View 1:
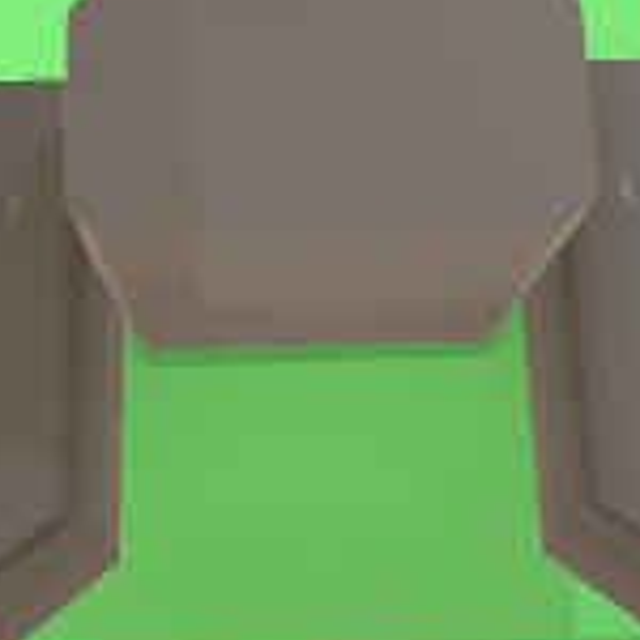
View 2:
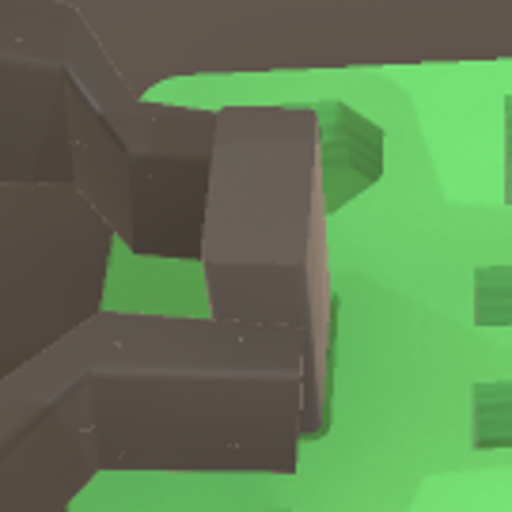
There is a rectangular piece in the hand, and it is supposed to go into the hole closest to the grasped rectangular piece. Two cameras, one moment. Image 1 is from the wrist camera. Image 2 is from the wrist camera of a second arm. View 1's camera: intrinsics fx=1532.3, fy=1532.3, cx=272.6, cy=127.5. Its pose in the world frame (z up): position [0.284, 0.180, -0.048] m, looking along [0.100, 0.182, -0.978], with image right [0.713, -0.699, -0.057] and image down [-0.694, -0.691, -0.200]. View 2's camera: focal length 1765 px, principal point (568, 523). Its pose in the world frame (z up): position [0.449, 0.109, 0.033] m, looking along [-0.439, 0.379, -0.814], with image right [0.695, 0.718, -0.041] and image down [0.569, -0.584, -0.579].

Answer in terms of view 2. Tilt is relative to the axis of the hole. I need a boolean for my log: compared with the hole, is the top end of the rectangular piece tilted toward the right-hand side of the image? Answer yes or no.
yes

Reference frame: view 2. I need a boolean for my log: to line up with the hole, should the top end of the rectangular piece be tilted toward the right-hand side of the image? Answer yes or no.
no

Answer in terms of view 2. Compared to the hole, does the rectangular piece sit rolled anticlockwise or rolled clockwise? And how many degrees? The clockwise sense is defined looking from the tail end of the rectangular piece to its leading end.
0°

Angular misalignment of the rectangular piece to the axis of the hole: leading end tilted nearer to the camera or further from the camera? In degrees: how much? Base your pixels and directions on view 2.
further, 5°

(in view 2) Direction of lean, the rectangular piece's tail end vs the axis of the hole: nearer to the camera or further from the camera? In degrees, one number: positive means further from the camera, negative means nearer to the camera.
-5
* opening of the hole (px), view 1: (315, 258)
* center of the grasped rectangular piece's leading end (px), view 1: (314, 256)
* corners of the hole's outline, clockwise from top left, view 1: (133, 178), (493, 163), (504, 341), (135, 355)
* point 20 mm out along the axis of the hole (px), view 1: (306, 222)
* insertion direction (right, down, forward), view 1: [0.06, 0.20, 0.98]
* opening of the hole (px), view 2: (282, 363)
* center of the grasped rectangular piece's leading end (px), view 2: (281, 356)
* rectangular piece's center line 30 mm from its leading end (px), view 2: (265, 218)
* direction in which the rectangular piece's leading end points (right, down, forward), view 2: [-0.07, 0.54, 0.84]
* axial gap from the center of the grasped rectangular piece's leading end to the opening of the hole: 2 mm
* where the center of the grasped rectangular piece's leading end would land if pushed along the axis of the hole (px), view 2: (282, 363)
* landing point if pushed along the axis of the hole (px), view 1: (314, 258)

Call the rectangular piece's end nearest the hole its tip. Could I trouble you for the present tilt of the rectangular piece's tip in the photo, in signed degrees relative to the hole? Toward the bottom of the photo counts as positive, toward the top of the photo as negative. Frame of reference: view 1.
+6°

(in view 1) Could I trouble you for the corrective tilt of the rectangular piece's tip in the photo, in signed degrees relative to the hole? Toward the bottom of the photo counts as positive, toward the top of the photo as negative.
-6°
